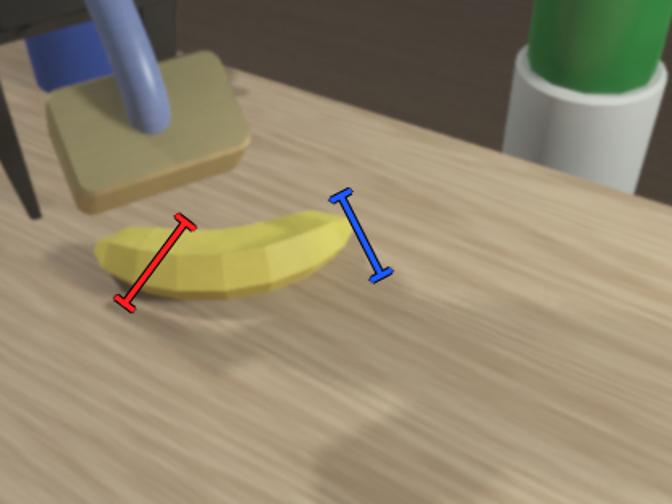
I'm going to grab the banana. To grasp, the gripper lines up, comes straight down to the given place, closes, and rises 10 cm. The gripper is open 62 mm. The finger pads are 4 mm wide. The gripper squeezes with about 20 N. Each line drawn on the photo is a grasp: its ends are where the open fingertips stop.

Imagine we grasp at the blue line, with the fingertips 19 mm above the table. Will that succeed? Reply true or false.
false
